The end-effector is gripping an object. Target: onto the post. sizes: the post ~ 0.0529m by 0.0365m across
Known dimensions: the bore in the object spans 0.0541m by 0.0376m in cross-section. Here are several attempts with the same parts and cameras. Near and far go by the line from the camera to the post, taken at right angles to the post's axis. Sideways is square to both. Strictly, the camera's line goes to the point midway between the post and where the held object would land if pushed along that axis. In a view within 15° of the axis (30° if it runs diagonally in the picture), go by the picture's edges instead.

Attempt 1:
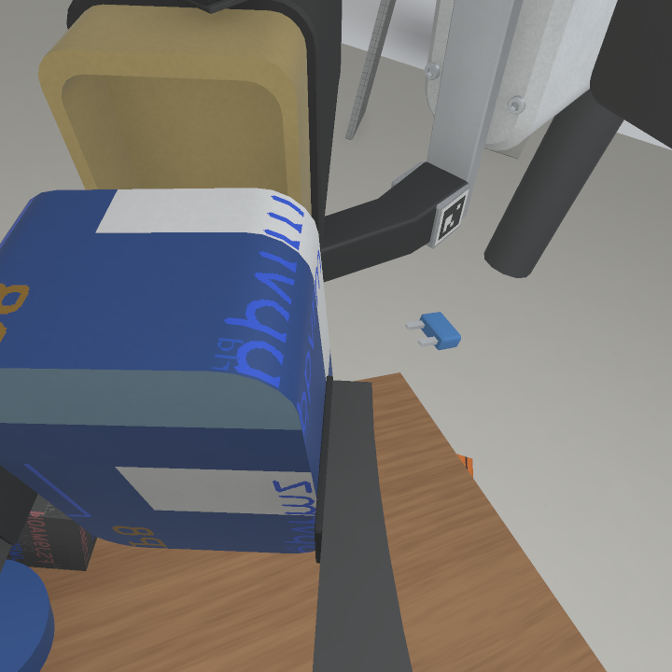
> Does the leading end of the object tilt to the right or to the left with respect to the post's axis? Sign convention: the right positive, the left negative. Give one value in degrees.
0
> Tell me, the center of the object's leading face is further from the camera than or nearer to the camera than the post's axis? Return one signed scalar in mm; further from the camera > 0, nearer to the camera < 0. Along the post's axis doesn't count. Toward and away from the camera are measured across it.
9.1
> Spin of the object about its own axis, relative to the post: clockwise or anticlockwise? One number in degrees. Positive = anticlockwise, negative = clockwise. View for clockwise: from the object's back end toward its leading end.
4
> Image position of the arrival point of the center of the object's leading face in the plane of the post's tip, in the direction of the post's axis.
(227, 261)
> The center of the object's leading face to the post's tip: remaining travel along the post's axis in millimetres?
16.7 mm

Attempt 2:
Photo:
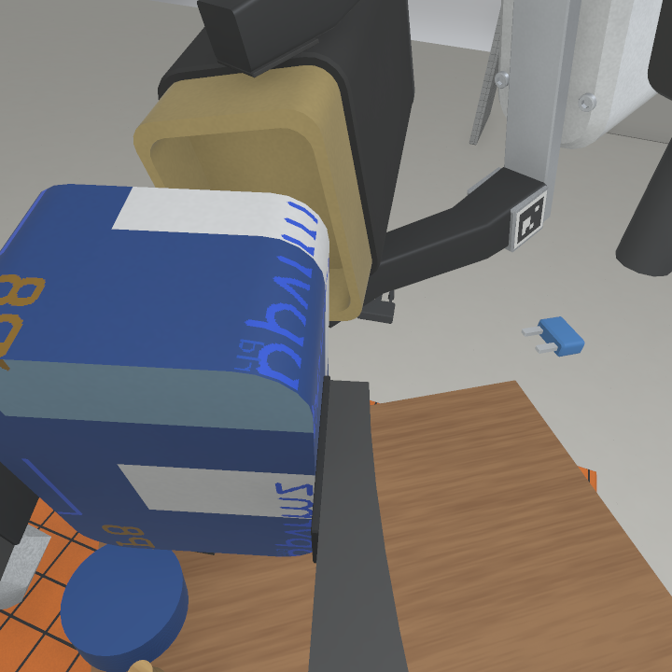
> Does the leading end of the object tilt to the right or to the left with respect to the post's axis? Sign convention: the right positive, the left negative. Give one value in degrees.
-7
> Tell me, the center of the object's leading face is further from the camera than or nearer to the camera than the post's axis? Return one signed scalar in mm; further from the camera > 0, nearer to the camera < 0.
-2.7
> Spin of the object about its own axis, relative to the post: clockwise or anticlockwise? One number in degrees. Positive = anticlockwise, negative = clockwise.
-12
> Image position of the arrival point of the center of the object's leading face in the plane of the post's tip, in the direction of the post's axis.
(256, 224)
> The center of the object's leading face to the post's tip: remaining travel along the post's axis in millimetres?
28.1 mm

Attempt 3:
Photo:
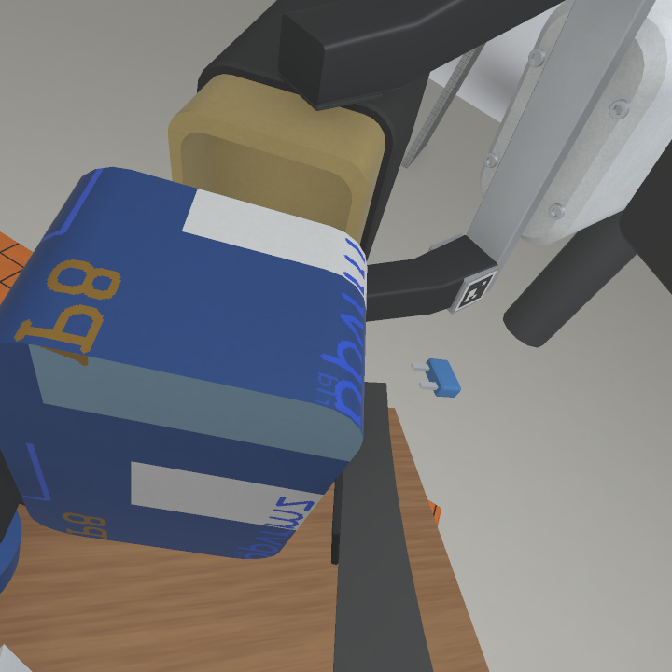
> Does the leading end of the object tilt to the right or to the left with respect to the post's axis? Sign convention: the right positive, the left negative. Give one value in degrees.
-11
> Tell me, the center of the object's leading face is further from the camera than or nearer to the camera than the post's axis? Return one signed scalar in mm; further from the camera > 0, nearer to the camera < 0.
-2.6
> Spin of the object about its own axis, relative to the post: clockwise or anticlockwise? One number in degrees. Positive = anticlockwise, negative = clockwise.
-8
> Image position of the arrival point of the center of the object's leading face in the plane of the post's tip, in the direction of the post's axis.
(260, 242)
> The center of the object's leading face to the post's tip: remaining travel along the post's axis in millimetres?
24.5 mm

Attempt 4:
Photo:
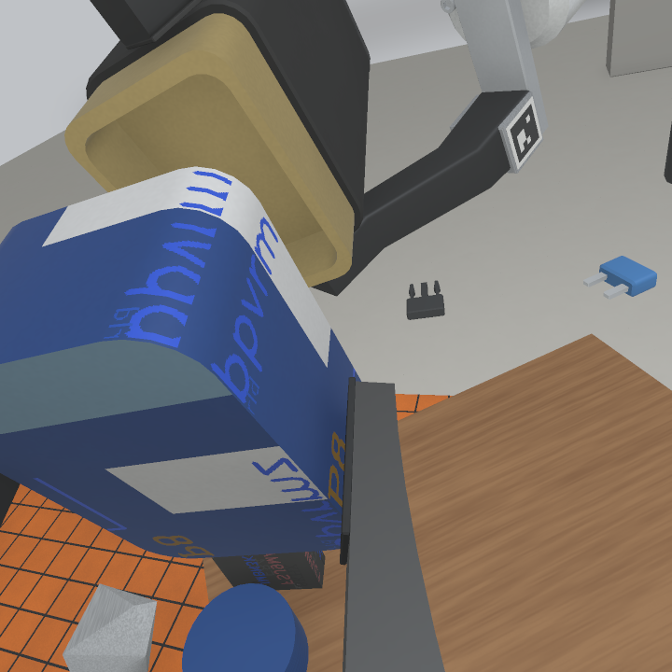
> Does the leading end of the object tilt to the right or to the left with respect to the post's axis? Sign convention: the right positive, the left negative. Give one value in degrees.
0
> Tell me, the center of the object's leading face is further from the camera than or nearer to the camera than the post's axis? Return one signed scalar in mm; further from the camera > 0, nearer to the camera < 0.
2.5
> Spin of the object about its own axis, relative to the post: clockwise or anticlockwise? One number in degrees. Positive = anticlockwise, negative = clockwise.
-7
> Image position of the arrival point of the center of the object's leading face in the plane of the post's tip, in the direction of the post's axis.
(239, 225)
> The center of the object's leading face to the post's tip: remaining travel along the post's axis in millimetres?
28.5 mm

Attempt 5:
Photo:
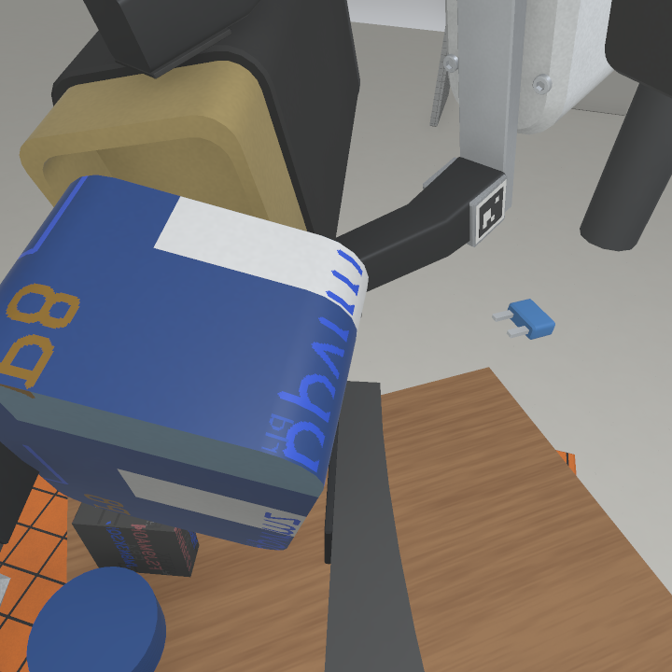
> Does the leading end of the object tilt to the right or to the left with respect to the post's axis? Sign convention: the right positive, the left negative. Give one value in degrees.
3
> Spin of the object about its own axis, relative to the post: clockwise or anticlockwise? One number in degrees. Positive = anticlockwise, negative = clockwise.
-23
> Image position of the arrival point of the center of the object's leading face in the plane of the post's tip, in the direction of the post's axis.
(240, 268)
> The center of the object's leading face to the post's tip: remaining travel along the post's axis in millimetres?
13.5 mm
